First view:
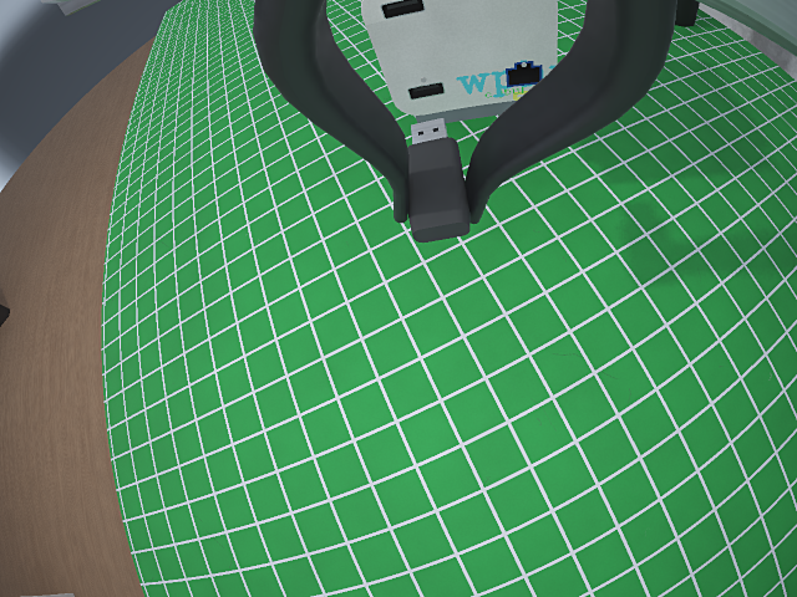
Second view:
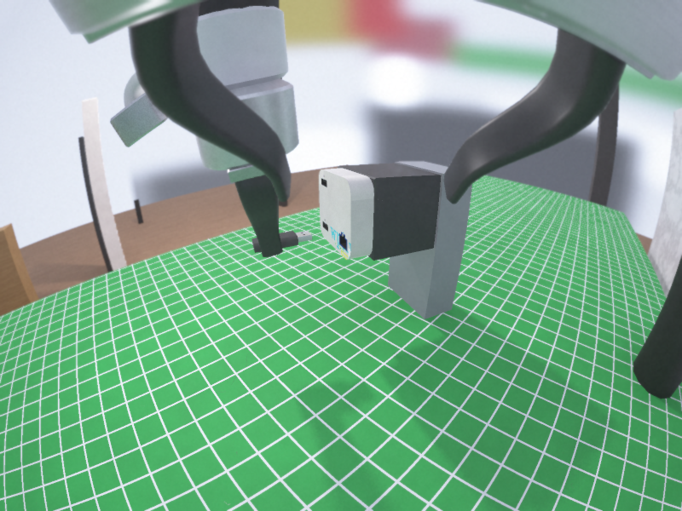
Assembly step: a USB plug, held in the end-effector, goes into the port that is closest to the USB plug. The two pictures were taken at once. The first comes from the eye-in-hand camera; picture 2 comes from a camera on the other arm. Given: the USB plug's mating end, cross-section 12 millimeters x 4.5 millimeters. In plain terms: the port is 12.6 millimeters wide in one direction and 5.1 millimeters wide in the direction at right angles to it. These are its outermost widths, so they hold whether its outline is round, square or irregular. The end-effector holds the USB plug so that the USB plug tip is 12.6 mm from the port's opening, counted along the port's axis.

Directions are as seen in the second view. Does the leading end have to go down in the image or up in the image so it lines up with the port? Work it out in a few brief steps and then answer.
Leading end at (310, 235), port at (325, 226)
Gap along the axis ≈ 12.6 mm
Pushed straight in, it lands at (324, 232)
Its miss has a component of 6.5 px down in the image
Scale that way ≈ 1.23 px/mm
Offset = 6.5 / 1.23 = 5.3 mm
Answer: Up
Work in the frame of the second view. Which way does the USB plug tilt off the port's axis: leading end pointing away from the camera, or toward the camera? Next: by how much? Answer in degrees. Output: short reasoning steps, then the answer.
If it were straight, the USB plug would be seen about 75° from end-on
It's seen about 76° from end-on
Its back end leans 76 - 75 = 1° away from the camera, so its leading end points toward the camera
Answer: Toward, 1°
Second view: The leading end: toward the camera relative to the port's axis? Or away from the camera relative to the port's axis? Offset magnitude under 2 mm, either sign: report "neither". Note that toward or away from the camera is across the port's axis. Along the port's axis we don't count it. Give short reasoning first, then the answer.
The second view: leading end at (310, 235), port at (325, 226)
The first view: leading end at (428, 125), port at (426, 90)
Let g be the gap along the axis, d the offset away from the second view's camera, and s the offset downward in the second view
s ≈ 5.3 mm
In the second view it looks 13.2 mm out along the axis: 0.95 g + 0.31 d = 13.2
In the first view it looks -1.1 mm across the axis (right is positive): -0.9 d + 0.43 s = -1.1
Solving: g = 12.7 mm, d = 3.8 mm
Answer: Away
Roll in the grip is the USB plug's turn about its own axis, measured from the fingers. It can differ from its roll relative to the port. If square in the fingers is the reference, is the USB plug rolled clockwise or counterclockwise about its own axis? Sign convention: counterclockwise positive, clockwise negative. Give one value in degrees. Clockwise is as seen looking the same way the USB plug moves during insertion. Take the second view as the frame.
18
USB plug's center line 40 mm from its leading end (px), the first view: (439, 215)
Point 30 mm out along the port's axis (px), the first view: (434, 144)
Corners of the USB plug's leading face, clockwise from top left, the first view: (410, 124), (443, 117), (446, 126), (414, 133)
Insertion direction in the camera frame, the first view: [-0.04, -0.91, 0.41]
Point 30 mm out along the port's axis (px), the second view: (289, 231)
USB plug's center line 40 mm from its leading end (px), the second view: (261, 244)
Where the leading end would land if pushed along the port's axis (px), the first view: (425, 104)
